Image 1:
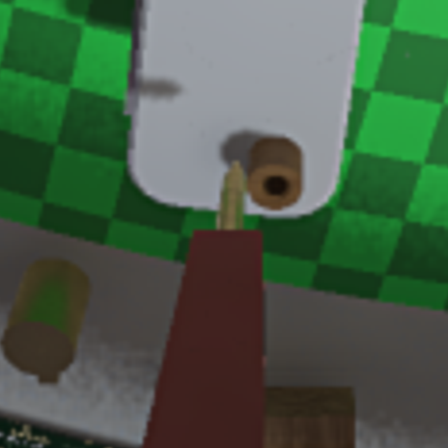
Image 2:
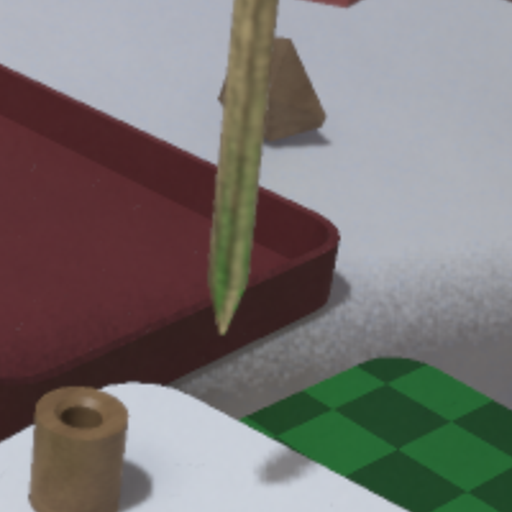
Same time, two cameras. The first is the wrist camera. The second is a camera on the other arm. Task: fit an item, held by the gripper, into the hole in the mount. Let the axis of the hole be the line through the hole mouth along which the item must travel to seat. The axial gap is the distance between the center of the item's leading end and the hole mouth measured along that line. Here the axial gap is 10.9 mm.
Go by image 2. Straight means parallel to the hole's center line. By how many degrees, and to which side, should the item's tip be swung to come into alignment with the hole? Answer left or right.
2 degrees, left
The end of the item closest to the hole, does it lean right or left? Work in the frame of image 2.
It leans right.
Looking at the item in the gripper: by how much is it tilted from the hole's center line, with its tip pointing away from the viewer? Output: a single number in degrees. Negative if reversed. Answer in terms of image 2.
-3
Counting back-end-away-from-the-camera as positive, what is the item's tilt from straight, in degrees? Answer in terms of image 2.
3 degrees
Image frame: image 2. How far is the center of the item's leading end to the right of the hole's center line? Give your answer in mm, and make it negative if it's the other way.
12.1
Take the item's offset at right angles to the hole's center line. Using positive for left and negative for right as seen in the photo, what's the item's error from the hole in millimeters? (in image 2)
-12.1 mm
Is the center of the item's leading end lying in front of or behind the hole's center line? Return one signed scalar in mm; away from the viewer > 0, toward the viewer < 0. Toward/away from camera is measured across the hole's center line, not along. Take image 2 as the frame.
-0.5
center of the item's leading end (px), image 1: (237, 162)
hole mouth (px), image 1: (275, 187)
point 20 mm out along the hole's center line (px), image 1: (273, 251)
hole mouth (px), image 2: (82, 412)
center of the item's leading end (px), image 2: (222, 333)
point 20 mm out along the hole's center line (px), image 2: (99, 228)
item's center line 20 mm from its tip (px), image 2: (243, 127)
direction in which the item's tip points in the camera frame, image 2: [-0.02, 0.88, 0.48]
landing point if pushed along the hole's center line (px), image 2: (207, 431)
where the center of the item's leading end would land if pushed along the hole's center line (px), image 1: (239, 131)
